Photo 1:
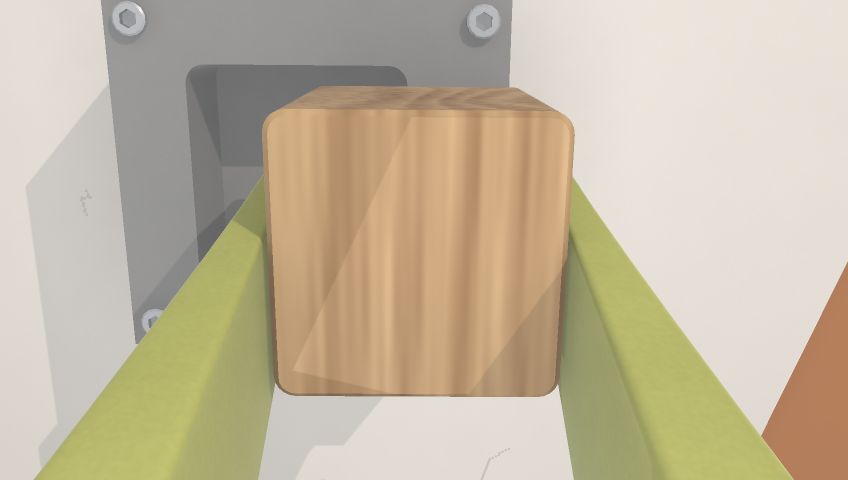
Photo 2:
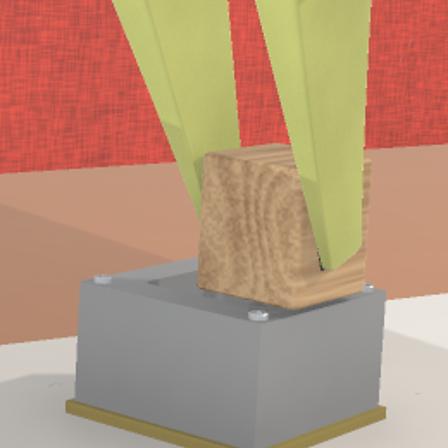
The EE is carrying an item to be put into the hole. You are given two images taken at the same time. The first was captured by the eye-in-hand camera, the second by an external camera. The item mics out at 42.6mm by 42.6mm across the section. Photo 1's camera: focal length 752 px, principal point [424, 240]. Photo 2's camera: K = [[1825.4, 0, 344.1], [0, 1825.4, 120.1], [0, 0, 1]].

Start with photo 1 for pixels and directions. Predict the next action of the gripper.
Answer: Move the item 24.0 mm left and 3.4 mm toward the top of the picture. Then guide it straight in.
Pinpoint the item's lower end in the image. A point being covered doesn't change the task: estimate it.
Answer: [418, 194]
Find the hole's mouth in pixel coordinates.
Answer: [299, 175]
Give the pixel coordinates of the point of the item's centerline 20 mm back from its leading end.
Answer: [418, 217]
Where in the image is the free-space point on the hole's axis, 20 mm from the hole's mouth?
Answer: [282, 196]
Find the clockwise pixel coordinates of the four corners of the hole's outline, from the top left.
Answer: [184, 64], [407, 66], [407, 277], [199, 276]
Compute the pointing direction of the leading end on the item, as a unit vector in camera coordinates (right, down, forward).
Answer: [-0.01, -0.27, 0.96]
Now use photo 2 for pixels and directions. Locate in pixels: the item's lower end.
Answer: [280, 290]
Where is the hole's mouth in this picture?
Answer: [230, 284]
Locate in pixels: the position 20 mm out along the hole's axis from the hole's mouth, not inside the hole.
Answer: [233, 228]
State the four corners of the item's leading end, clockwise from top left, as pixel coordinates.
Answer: [196, 288], [269, 271], [363, 291], [293, 310]
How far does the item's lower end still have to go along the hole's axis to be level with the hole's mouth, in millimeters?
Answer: 2.8 mm
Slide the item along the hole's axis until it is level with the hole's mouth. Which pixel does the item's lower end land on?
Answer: [280, 298]
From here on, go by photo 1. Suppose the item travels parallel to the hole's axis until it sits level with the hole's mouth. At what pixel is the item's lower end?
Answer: [418, 191]
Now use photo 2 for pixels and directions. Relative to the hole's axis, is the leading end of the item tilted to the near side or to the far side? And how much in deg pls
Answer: 0 deg
